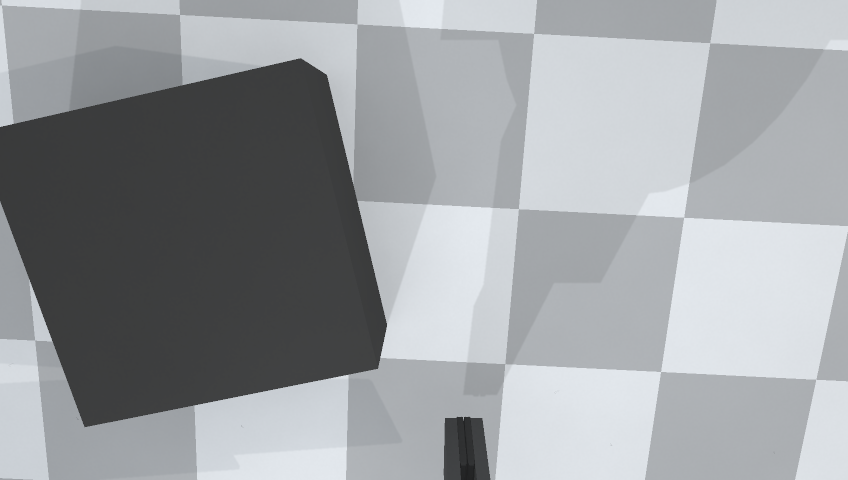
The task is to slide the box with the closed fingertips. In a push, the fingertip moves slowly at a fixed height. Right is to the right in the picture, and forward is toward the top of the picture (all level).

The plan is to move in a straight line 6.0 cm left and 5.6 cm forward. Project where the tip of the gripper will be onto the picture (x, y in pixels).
[233, 247]

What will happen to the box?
It slides, and turns counterclockwise by about 20° (seen from above).
